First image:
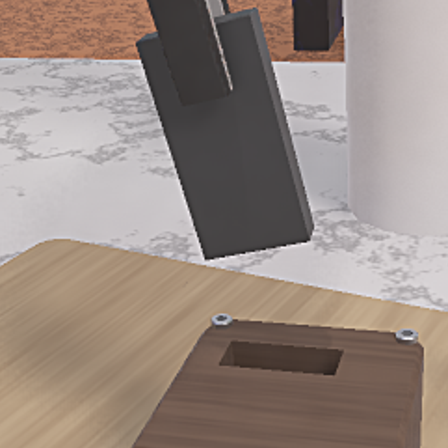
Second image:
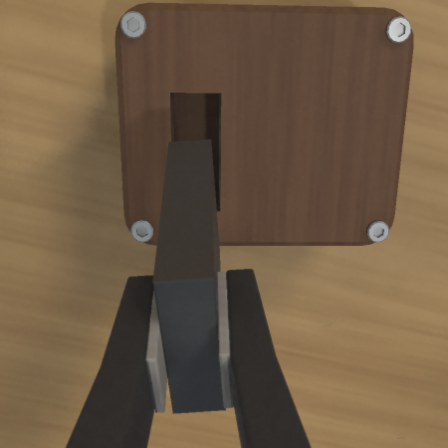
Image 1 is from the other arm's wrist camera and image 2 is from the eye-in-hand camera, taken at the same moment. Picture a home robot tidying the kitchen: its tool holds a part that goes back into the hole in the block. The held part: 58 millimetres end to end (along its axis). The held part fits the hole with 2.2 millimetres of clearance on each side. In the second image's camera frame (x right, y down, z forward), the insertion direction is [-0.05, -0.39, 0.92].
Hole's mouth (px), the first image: (281, 357)
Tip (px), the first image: (260, 244)
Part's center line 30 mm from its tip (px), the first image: (228, 135)
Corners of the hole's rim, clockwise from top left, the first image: (231, 340), (344, 350), (334, 375), (217, 365)
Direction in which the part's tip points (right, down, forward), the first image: [0.24, 0.86, 0.45]
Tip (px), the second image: (195, 198)
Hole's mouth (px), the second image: (196, 154)
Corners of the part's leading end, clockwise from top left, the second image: (168, 141), (211, 138), (219, 248), (181, 251)
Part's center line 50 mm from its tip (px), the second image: (192, 324)
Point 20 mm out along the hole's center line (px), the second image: (195, 168)
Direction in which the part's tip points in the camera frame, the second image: [-0.04, -0.59, 0.81]
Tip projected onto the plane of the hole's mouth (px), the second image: (196, 169)
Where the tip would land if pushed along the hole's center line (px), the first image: (266, 356)
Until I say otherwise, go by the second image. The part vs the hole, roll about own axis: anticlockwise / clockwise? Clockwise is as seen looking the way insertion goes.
Anticlockwise
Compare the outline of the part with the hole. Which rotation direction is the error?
Counterclockwise
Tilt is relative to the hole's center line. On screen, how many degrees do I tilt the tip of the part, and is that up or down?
13°, down
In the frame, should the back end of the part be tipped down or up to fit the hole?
up
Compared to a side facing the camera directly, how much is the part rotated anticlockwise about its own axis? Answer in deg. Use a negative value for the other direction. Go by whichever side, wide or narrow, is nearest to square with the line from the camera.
6
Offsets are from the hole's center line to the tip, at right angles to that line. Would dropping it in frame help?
No
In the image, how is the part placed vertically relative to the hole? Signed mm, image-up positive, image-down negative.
-4.3 mm
